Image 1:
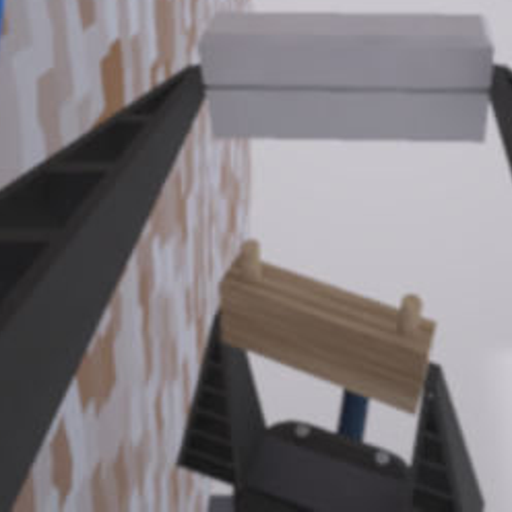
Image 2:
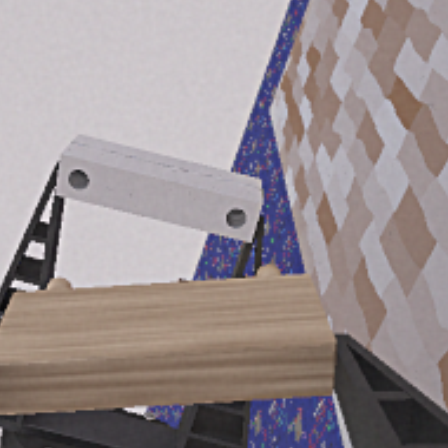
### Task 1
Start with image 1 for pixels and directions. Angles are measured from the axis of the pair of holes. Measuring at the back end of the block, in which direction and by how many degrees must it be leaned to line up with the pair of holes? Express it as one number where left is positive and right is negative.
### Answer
-5°
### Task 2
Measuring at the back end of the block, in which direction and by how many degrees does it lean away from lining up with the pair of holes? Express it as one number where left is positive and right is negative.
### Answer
+5°
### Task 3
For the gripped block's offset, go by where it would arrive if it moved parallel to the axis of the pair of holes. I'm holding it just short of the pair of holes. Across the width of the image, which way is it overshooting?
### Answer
To the left.
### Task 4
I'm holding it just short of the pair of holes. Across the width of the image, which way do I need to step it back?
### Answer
To the right.
